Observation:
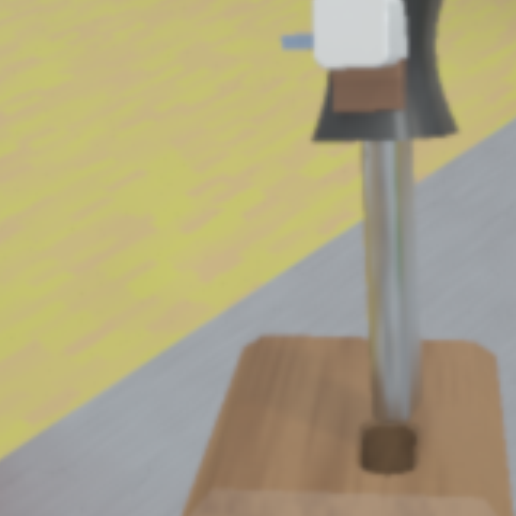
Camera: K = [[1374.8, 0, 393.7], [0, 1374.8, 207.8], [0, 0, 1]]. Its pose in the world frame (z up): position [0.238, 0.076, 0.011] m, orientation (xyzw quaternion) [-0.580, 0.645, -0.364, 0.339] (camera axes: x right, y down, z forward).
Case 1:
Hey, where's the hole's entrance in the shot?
[388, 445]
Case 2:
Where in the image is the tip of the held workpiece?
[398, 410]
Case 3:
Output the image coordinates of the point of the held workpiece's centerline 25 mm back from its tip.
[382, 21]
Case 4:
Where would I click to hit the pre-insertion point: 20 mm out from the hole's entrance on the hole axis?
[395, 139]
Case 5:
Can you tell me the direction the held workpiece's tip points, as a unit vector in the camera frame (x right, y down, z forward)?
[0.04, 0.99, 0.10]
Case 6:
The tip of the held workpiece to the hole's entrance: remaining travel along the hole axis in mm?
1.6 mm
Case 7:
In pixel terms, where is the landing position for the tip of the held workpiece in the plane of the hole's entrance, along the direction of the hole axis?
[397, 432]
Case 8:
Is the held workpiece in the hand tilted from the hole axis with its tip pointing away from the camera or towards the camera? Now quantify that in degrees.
Towards, 10°
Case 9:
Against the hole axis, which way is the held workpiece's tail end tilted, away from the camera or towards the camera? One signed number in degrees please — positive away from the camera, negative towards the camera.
10
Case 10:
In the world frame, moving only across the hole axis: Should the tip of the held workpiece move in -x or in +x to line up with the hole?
-x
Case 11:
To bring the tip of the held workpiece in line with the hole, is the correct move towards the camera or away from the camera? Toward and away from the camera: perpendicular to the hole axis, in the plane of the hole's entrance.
Towards
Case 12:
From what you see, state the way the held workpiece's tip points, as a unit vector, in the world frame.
[-0.41, 0.01, -0.91]
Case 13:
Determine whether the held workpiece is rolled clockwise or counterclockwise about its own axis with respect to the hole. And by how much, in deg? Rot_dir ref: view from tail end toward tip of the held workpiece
Clockwise, 9°
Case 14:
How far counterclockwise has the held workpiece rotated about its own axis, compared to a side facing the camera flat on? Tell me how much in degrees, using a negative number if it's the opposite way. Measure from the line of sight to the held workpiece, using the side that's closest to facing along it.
-12
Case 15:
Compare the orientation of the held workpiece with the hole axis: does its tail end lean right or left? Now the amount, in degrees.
Left, 4°
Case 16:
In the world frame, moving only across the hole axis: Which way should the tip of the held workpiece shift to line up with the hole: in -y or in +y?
+y
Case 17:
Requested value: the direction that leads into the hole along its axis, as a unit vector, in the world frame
[-0.24, 0.06, -0.97]
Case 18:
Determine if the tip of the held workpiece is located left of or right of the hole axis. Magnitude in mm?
Right, 0.6 mm
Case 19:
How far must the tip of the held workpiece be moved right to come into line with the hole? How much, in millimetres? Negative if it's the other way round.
-0.6
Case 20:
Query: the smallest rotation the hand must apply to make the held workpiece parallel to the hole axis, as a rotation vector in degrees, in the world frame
[2, -10, -1]
